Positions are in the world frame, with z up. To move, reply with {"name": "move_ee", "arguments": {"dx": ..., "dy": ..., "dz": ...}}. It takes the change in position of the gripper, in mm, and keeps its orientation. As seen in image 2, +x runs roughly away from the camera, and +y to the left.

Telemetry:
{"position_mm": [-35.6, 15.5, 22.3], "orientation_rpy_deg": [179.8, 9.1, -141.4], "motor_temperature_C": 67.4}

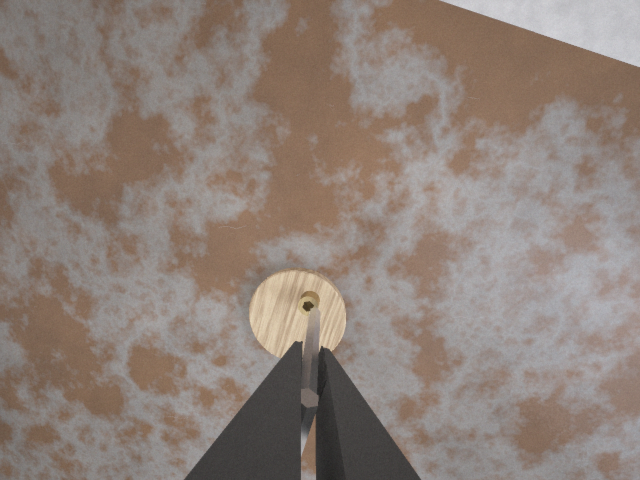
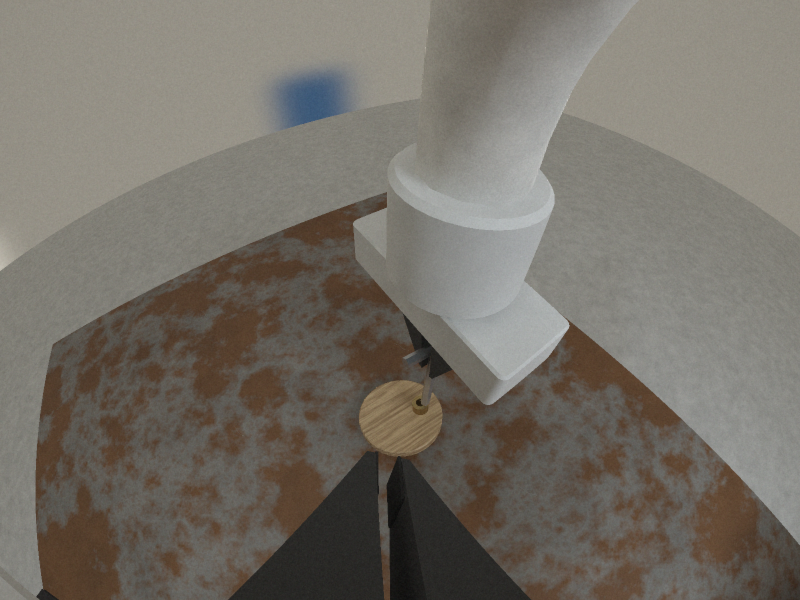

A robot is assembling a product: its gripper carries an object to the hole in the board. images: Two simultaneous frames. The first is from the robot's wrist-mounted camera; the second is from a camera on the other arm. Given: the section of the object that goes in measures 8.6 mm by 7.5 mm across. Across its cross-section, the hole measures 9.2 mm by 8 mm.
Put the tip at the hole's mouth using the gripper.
{"name": "move_ee", "arguments": {"dx": 4.0, "dy": 4.5, "dz": -7.5}}
